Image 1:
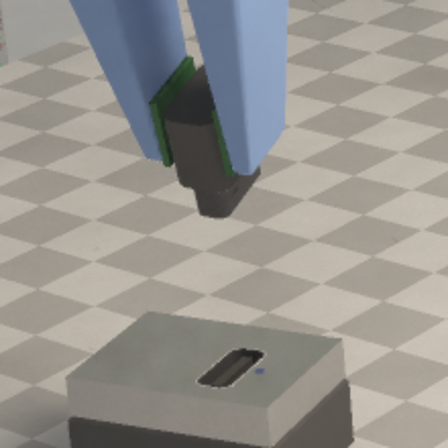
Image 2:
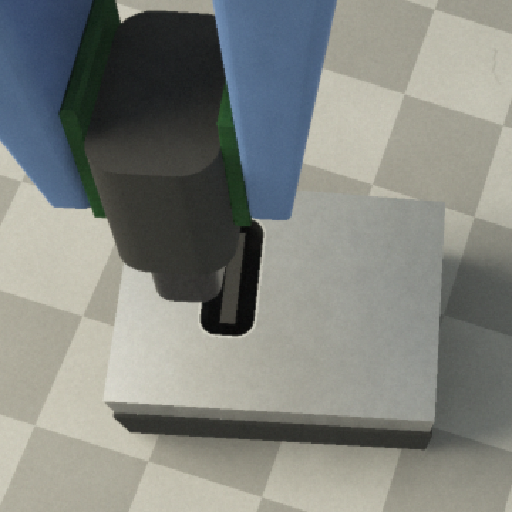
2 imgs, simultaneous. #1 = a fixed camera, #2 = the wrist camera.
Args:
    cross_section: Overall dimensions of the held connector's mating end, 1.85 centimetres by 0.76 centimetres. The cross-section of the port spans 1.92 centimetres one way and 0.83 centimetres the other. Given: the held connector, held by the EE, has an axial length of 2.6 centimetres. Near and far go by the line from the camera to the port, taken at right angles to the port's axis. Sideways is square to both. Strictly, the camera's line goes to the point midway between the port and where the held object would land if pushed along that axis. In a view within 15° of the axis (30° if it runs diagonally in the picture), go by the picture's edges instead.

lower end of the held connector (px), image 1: [230, 192]
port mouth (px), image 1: [231, 367]
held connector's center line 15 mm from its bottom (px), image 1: [217, 135]
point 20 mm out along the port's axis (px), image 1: [223, 283]
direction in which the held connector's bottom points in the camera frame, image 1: [0.12, 0.77, 0.63]
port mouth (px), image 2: [232, 275]
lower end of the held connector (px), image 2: [198, 236]
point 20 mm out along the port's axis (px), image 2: [218, 231]
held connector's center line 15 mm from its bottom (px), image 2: [180, 157]
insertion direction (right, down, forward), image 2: [-0.10, 0.32, 0.94]
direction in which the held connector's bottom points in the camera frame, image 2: [-0.07, 0.56, 0.82]
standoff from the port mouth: 37.9 mm
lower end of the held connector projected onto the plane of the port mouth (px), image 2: [229, 320]
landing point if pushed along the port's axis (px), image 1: [245, 354]
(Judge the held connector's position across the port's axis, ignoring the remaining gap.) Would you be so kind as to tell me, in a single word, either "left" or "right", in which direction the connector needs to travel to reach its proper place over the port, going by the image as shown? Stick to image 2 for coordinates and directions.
right
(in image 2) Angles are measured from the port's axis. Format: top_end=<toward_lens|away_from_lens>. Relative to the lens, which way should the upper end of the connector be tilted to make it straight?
top_end=toward_lens
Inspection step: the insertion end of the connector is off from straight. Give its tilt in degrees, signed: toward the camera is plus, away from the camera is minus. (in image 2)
15°
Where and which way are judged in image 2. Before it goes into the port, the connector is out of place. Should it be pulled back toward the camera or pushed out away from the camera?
Pushed out
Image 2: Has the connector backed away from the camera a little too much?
No
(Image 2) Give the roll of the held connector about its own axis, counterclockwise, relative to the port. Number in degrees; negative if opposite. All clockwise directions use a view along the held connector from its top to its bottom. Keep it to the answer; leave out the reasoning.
0
